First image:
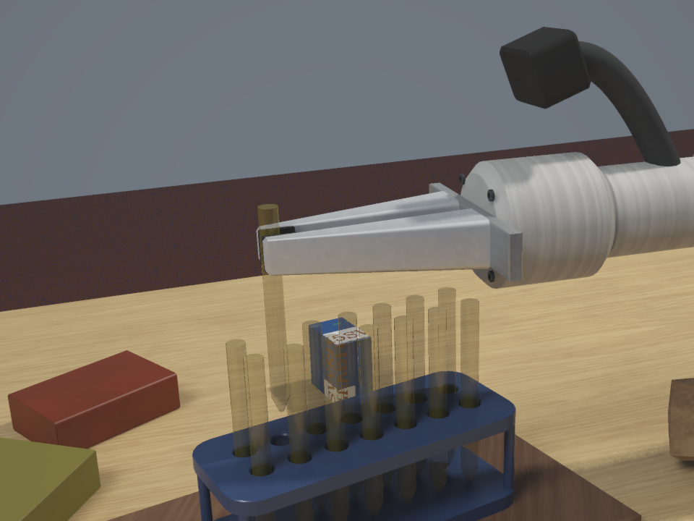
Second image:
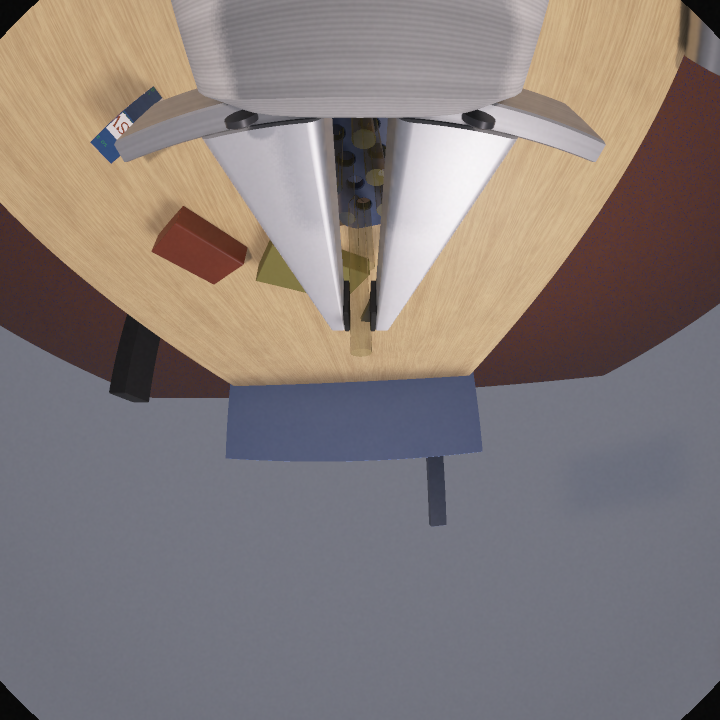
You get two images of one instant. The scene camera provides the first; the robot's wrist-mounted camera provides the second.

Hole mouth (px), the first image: [281, 439]
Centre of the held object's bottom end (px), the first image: [281, 410]
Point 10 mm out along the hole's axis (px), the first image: [280, 419]
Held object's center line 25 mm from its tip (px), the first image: [278, 358]
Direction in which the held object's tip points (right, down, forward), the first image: [0.04, 0.94, 0.32]
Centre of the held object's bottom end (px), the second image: [355, 196]
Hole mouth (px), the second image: [355, 182]
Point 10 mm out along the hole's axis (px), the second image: [355, 192]
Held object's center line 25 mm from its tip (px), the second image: [357, 226]
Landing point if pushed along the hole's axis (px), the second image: [355, 181]
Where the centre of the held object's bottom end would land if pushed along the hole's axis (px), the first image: [283, 439]
